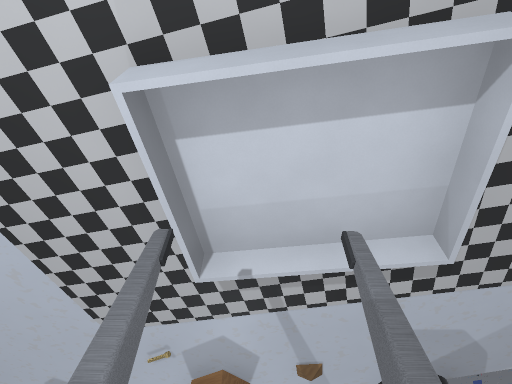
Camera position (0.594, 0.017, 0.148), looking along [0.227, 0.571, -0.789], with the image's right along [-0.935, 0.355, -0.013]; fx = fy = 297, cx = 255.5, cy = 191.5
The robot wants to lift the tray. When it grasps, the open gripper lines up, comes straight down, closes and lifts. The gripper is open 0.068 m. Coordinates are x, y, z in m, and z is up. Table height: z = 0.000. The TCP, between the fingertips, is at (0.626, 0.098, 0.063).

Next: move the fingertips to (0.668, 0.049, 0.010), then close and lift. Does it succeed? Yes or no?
Yes

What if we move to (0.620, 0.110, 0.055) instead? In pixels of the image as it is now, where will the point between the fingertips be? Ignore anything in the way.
(277, 234)

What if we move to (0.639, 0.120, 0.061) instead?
(245, 266)
